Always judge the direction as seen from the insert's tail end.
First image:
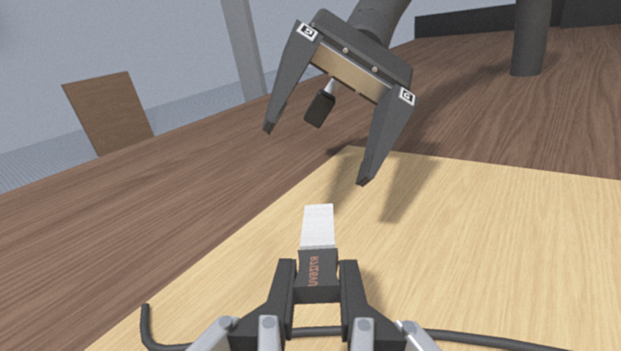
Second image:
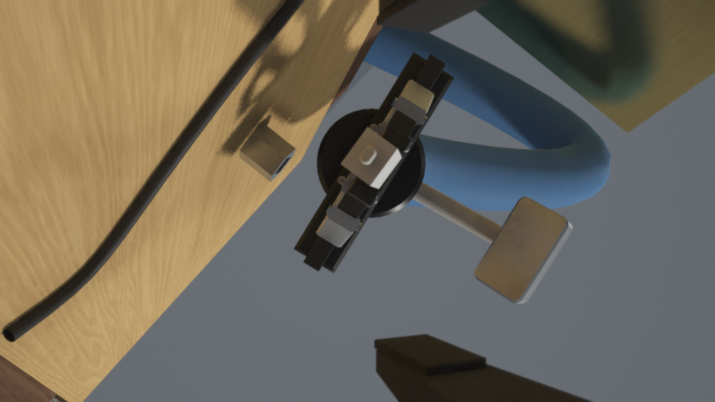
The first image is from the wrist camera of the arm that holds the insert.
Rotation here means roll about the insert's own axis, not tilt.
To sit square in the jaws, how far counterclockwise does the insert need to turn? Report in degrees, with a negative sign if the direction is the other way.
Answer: -5
